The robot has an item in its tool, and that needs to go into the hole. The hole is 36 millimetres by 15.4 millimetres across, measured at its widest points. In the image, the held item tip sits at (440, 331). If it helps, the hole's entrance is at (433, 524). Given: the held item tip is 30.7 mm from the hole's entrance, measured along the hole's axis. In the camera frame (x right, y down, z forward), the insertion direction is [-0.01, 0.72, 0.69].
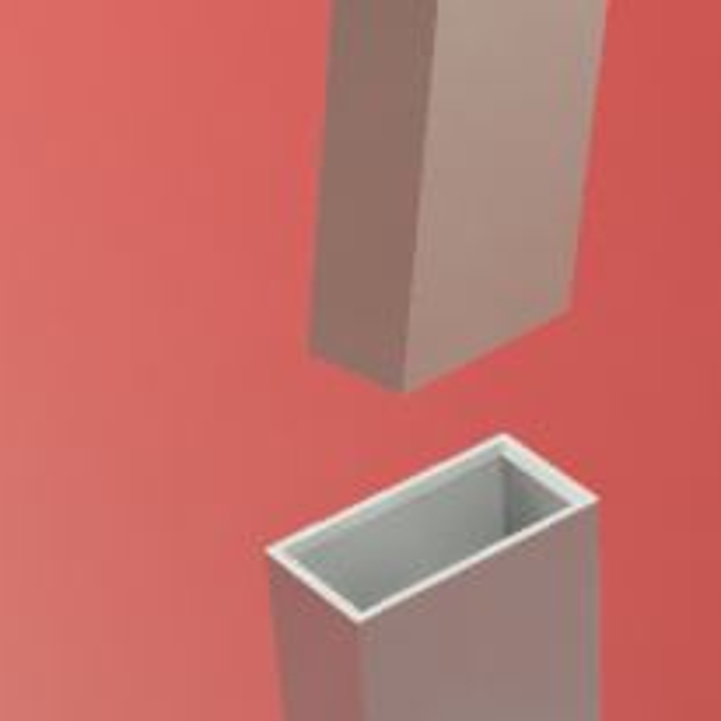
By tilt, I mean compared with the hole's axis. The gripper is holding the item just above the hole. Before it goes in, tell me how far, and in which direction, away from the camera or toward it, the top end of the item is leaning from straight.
6.4 degrees, away from the camera
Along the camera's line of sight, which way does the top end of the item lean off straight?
Away from the camera
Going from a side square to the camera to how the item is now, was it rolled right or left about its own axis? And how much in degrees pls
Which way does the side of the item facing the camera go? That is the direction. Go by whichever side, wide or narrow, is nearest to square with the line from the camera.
left, 34.4 degrees
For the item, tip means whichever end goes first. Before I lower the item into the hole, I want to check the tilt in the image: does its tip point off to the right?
No
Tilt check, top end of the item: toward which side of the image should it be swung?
Left
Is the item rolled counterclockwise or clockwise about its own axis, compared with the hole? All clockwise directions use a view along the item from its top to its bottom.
counterclockwise
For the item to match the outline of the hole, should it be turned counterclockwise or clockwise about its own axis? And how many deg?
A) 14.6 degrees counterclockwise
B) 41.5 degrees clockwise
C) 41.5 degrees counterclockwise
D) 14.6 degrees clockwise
D
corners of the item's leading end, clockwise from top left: (306, 353), (476, 271), (568, 309), (401, 396)
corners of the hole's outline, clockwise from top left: (290, 551), (501, 447), (573, 498), (361, 605)
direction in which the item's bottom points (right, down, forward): [-0.13, 0.79, 0.59]
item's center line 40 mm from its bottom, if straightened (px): (425, 39)
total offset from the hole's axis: 2 mm
